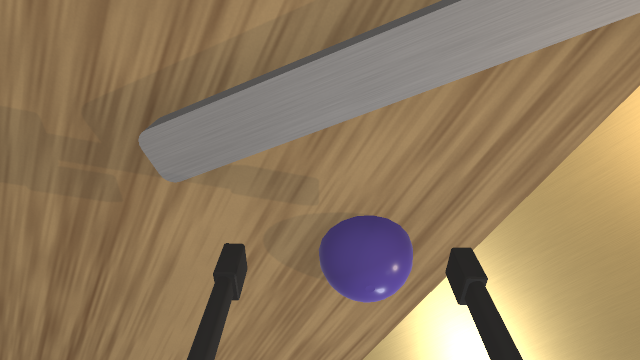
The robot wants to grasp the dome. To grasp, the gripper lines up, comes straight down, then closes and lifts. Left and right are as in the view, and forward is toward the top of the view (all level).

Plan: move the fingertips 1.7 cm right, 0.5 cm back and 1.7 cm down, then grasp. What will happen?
It slips out as the fingers close.

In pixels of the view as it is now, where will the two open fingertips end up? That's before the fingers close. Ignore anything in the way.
[293, 238] and [472, 242]
